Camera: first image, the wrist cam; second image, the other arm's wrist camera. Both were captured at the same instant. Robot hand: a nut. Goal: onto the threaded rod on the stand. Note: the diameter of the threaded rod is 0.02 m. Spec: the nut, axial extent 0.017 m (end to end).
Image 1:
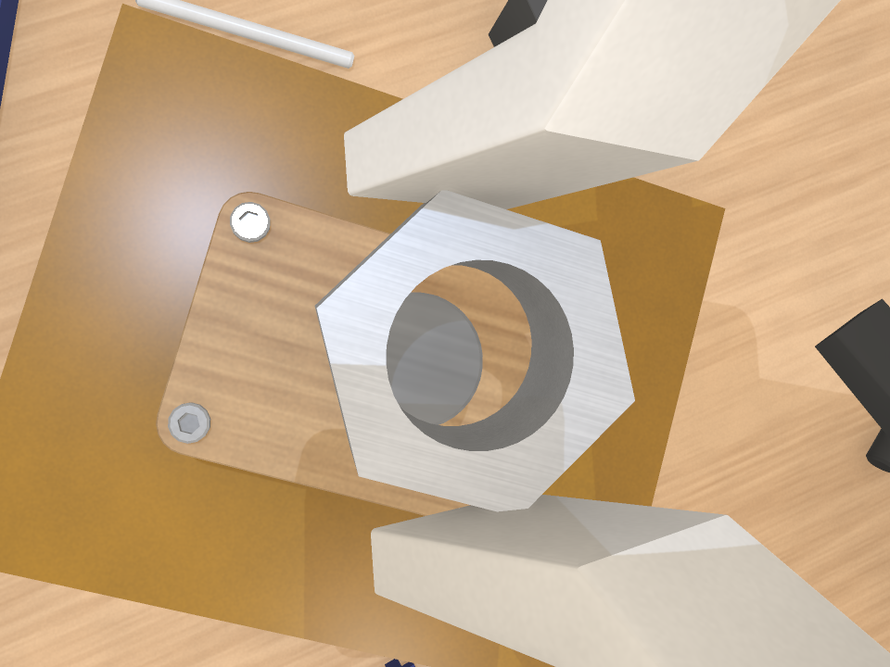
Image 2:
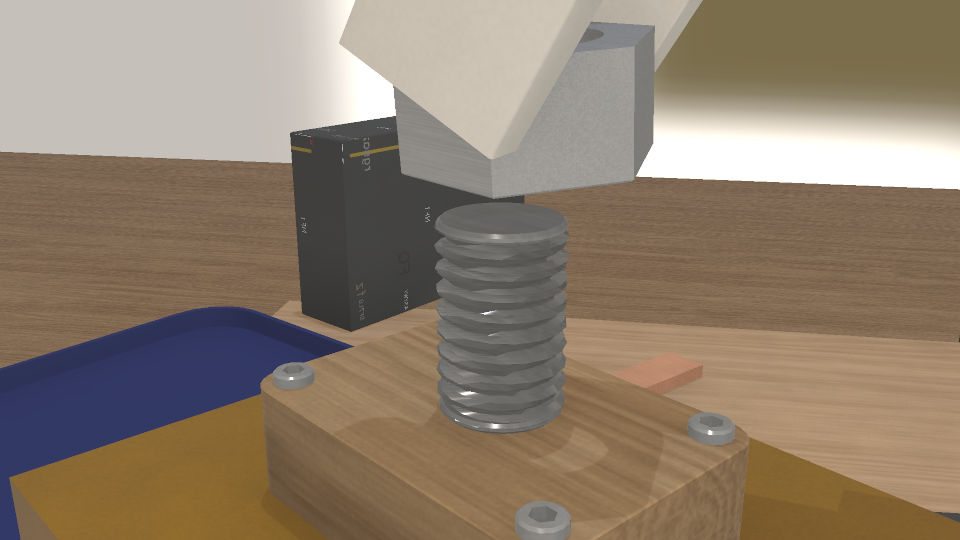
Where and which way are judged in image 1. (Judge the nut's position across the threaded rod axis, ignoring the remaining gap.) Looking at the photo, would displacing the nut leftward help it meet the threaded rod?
Yes

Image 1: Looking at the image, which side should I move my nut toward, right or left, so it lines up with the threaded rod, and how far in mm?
Left, 4 mm

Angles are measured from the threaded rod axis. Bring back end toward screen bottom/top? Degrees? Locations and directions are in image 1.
Toward screen top, 5°

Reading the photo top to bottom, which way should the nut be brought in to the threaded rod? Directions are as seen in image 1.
Toward the bottom
